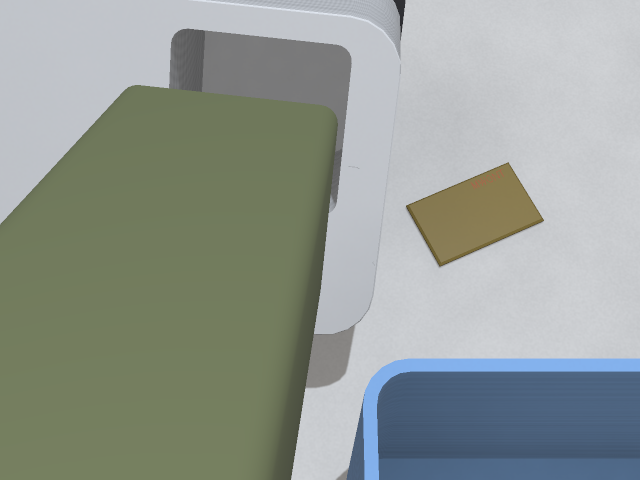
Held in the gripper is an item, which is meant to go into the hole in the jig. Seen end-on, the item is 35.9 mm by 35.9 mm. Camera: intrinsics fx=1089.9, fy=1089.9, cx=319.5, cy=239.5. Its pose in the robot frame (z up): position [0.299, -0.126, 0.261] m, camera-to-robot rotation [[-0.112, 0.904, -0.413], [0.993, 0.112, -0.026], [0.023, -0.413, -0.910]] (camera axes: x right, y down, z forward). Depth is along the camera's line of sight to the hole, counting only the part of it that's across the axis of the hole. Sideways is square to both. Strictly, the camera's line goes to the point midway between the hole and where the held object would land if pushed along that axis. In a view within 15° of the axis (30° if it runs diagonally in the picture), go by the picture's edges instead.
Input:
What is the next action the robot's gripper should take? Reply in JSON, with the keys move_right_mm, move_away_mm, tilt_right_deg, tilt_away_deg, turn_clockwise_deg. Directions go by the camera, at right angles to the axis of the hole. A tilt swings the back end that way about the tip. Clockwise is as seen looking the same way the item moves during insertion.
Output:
{"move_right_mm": 0.1, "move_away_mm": -0.1, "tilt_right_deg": 0, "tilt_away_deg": 0, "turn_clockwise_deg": 0}
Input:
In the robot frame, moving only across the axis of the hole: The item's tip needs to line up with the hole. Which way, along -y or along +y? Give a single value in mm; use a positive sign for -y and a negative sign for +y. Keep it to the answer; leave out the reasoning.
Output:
-0.2
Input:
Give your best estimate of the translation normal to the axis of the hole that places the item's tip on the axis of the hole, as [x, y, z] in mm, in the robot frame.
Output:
[0.0, 0.2, 0.0]
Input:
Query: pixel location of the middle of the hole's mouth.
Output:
x=255, y=124
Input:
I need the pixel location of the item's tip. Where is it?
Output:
x=223, y=198
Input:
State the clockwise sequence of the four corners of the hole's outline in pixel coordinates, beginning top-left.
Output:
x=171, y=26, x=353, y=46, x=335, y=216, x=164, y=197
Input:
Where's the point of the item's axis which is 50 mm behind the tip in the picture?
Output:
x=164, y=334
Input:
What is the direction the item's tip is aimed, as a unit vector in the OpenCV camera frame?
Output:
[0.07, -0.38, 0.92]
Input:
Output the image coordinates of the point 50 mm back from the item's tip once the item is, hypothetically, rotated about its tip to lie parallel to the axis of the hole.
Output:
x=164, y=334
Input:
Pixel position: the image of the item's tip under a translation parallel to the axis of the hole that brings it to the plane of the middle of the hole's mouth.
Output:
x=255, y=124
